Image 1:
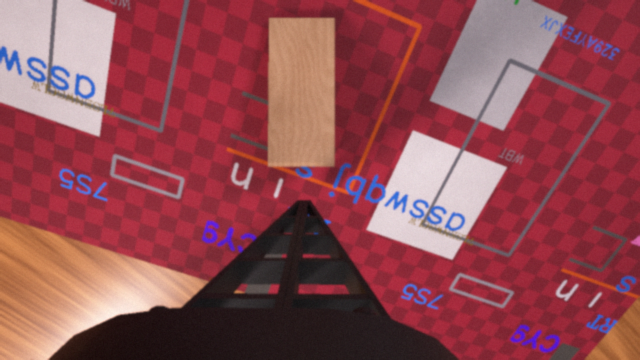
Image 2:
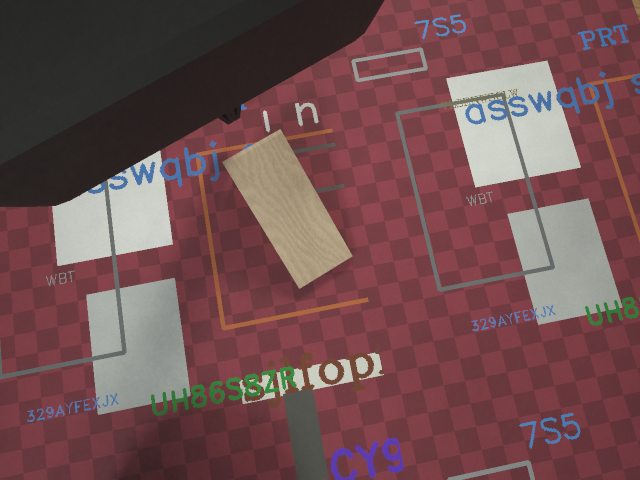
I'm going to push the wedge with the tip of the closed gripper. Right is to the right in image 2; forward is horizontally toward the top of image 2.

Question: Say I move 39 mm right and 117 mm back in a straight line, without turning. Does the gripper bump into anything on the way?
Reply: Yes
